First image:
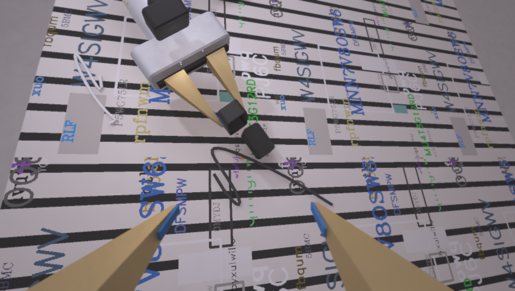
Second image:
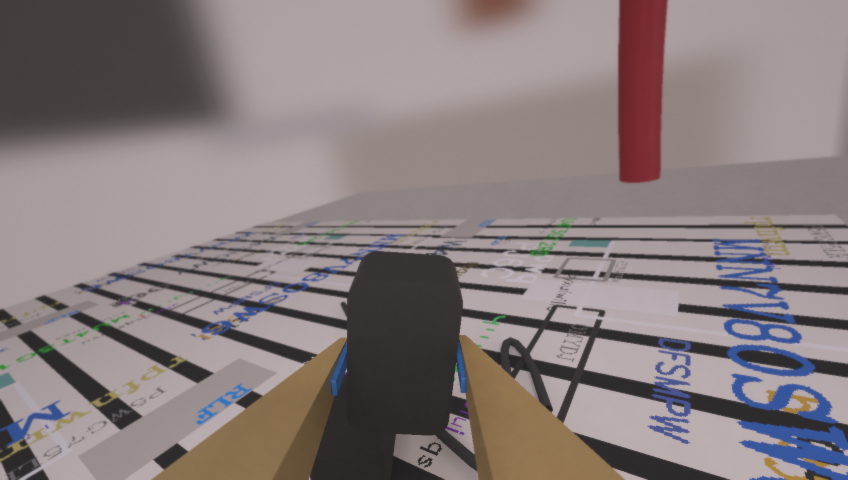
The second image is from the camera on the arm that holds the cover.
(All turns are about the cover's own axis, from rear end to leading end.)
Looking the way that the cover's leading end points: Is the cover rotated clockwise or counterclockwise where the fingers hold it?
clockwise
